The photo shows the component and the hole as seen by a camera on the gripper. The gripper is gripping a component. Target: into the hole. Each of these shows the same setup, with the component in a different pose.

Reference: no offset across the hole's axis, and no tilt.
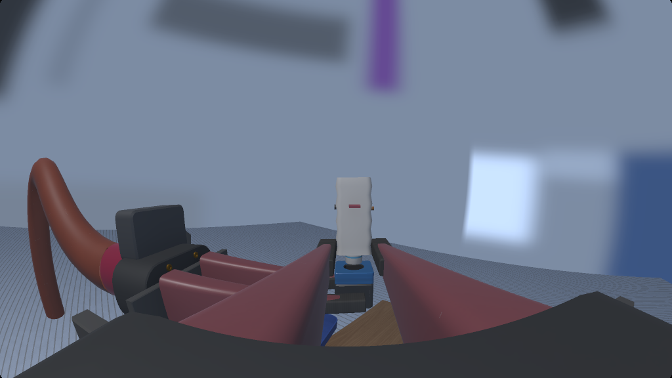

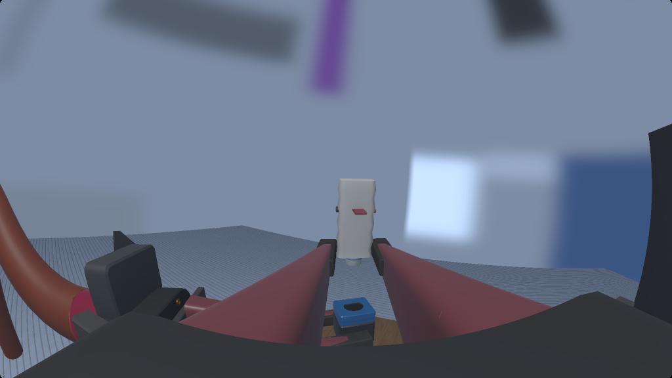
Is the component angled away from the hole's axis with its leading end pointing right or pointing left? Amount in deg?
3° left
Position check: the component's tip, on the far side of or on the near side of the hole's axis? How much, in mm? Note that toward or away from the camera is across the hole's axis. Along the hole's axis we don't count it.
1.9 mm to the far side
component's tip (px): (353, 262)
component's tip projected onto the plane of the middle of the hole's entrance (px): (352, 304)
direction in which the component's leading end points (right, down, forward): [-0.03, 0.99, 0.15]
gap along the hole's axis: 29.3 mm

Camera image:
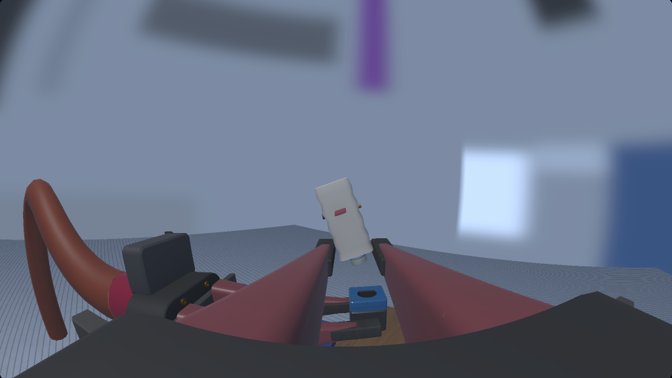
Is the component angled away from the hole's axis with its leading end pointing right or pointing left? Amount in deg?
17° right
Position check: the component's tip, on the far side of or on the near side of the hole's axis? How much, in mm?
1.3 mm to the near side
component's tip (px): (359, 261)
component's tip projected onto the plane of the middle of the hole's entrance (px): (360, 294)
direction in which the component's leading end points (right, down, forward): [0.34, 0.94, 0.08]
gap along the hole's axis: 22.2 mm

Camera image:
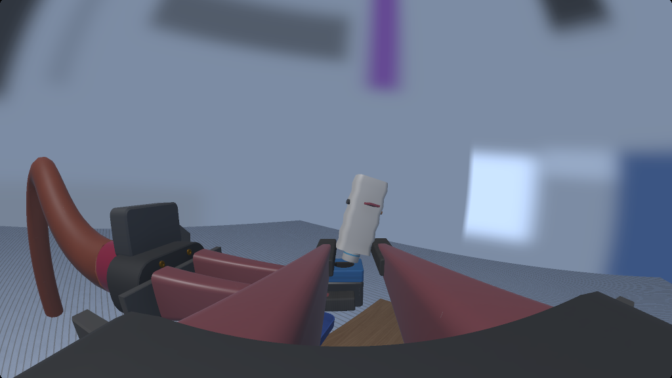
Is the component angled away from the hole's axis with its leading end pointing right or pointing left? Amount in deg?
16° left
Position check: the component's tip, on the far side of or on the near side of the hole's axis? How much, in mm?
0.1 mm to the near side
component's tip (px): (349, 260)
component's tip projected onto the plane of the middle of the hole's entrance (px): (349, 264)
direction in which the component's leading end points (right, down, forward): [-0.26, 0.96, -0.10]
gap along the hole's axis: 2.3 mm

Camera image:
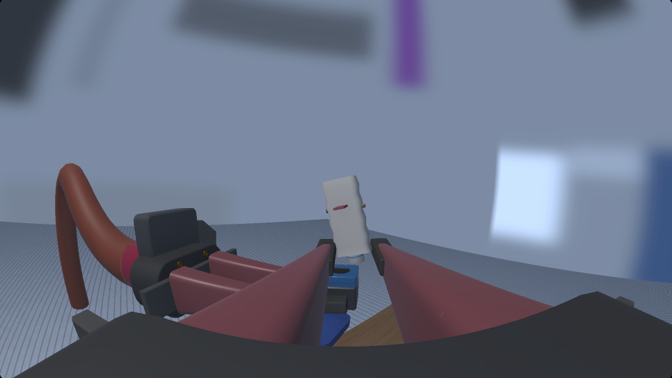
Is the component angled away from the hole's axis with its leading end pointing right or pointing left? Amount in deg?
11° right
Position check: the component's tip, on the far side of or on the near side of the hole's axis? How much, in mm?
8.5 mm to the near side
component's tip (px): (356, 261)
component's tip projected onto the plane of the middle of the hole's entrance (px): (356, 275)
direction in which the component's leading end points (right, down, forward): [0.21, 0.98, -0.01]
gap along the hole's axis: 8.8 mm

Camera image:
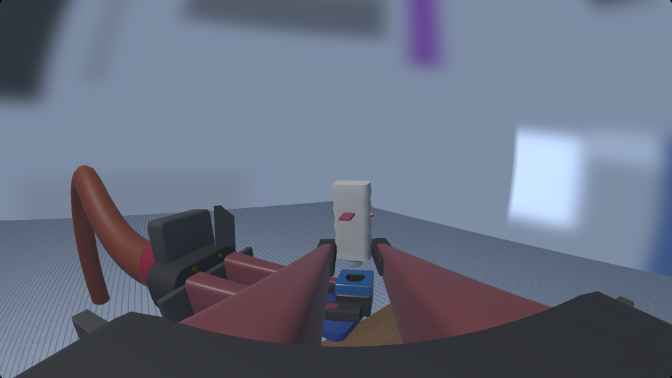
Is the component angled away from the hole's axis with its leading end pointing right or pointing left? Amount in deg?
1° right
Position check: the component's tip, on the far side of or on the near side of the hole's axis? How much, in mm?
3.0 mm to the near side
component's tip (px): (354, 263)
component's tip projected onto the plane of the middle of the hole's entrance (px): (354, 279)
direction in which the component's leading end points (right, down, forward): [0.06, 0.97, 0.25]
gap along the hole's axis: 11.3 mm

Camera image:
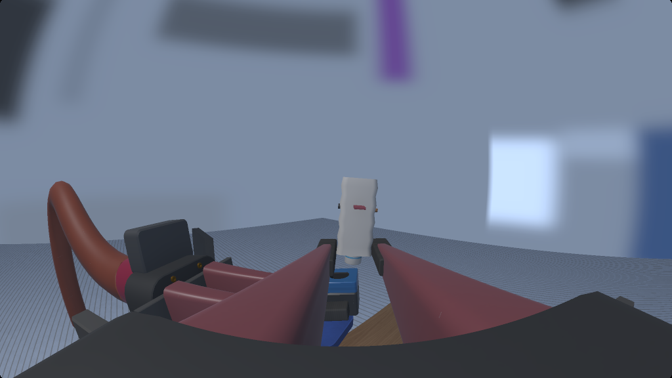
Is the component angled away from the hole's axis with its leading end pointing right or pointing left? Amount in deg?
8° left
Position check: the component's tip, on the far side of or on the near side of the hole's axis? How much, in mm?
1.2 mm to the near side
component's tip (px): (352, 262)
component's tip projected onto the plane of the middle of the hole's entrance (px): (353, 274)
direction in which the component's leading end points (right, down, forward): [-0.07, 1.00, 0.05]
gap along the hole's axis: 8.2 mm

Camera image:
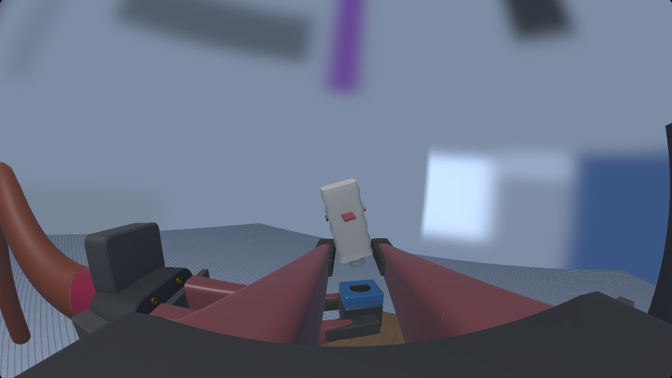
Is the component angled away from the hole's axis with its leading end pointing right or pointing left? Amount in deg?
12° right
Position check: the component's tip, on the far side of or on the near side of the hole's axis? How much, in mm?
9.4 mm to the far side
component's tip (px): (357, 262)
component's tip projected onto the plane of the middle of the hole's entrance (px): (357, 281)
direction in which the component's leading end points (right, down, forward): [0.24, 0.94, 0.23]
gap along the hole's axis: 12.5 mm
